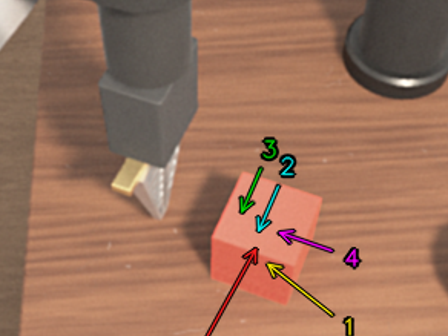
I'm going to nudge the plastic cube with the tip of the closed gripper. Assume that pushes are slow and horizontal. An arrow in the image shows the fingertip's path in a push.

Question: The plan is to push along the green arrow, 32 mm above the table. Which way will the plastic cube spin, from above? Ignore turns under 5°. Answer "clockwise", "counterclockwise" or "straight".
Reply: counterclockwise
